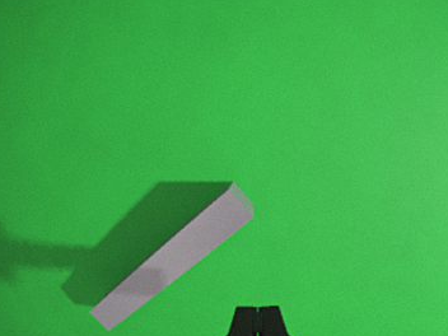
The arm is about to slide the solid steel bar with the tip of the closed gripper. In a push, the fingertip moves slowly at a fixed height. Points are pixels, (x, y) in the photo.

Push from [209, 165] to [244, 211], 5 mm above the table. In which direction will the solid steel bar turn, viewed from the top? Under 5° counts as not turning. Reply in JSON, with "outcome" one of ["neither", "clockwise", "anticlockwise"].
{"outcome": "clockwise"}
